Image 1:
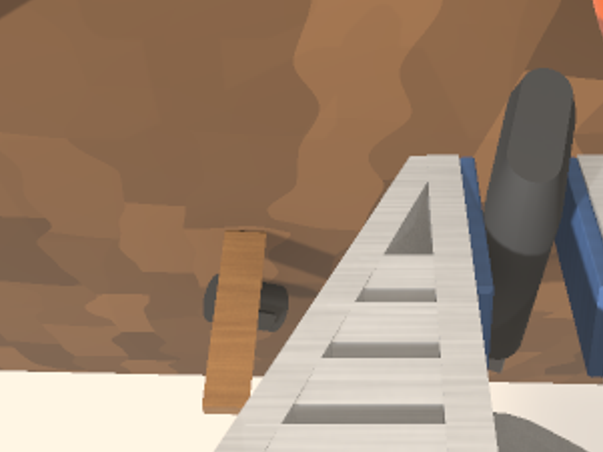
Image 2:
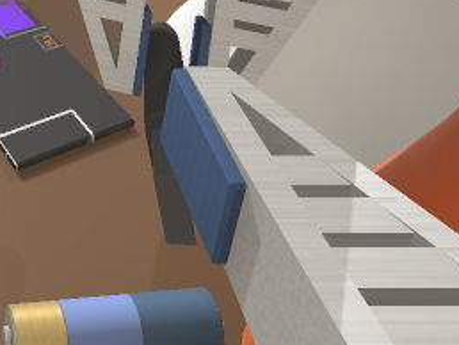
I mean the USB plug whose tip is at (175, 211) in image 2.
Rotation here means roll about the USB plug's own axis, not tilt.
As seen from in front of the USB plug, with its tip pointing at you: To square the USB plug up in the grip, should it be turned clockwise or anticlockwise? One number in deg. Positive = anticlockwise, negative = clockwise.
-18

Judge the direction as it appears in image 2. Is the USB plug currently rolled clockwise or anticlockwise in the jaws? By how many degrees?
18 deg anticlockwise
